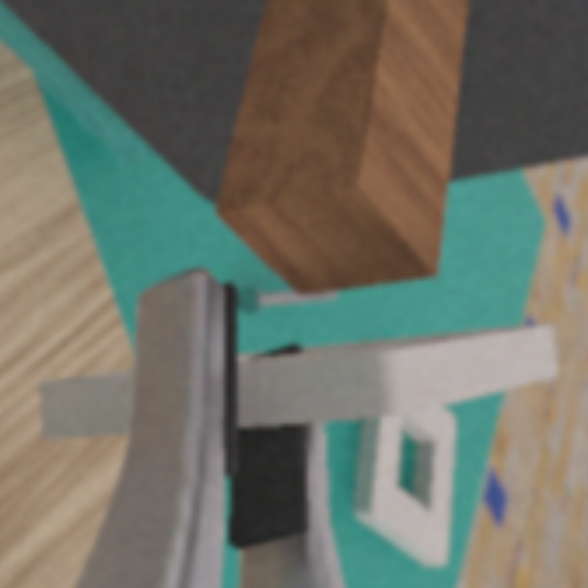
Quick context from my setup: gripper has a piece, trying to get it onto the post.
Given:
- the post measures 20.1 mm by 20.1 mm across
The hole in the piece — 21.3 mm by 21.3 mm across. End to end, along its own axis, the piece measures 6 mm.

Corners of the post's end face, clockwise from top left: [214, 213], [358, 187], [438, 277], [298, 296]

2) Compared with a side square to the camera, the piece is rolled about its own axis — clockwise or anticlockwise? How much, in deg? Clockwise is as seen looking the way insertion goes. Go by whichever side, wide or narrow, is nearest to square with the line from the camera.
Anticlockwise, 31 degrees

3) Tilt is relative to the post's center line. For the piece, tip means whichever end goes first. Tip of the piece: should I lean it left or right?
Right.

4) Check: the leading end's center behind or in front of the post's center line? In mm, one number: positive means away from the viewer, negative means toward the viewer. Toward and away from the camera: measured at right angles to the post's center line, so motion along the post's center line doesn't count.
0.3

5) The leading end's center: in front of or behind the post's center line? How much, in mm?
Behind, 0.3 mm

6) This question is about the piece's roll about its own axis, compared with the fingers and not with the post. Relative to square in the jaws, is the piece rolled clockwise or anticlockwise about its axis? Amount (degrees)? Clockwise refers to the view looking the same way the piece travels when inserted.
0 degrees

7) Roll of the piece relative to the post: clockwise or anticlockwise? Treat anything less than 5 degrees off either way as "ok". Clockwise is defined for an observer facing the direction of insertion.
ok

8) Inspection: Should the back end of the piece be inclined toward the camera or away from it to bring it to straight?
The back end should be inclined 27° toward the camera.

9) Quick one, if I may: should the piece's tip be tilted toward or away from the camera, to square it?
Away
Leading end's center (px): [304, 351]
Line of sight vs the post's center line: 60 degrees
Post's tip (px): [326, 245]
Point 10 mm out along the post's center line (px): [313, 319]
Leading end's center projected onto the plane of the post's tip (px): [323, 246]
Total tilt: 31 degrees
